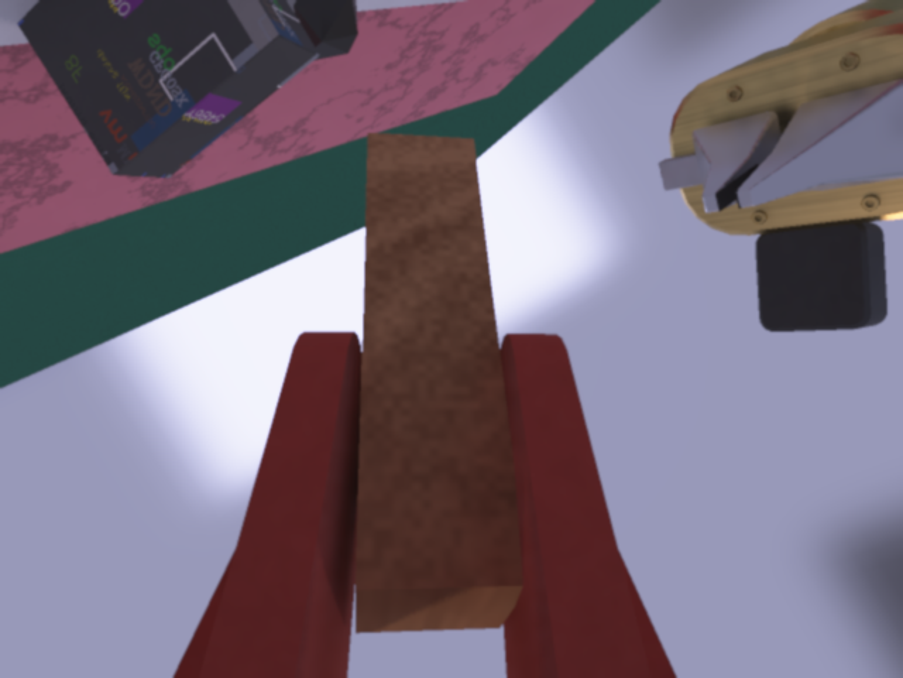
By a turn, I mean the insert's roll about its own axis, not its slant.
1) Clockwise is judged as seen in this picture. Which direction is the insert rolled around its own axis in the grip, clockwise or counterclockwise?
Clockwise
